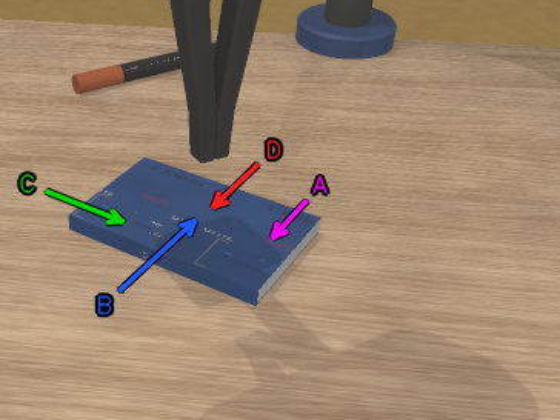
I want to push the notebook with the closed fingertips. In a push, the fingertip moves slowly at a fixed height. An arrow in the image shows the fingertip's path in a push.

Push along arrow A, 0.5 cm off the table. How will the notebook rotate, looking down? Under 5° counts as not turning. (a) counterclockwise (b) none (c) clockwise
c
